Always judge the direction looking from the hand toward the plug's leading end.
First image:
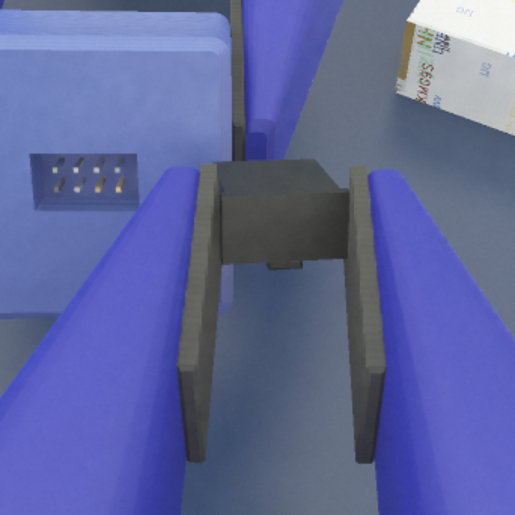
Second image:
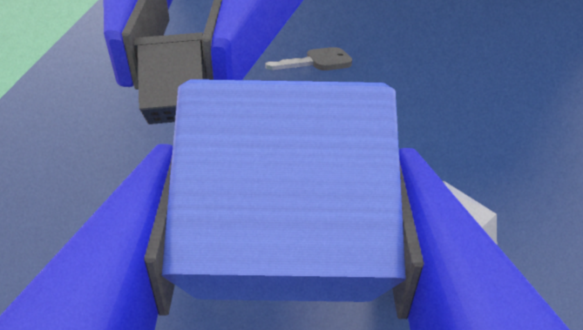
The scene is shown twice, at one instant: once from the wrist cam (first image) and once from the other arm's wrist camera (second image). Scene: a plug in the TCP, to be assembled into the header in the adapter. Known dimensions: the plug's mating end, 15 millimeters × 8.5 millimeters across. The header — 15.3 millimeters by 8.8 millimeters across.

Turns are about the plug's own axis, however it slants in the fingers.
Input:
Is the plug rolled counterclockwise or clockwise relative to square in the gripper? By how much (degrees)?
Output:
0°
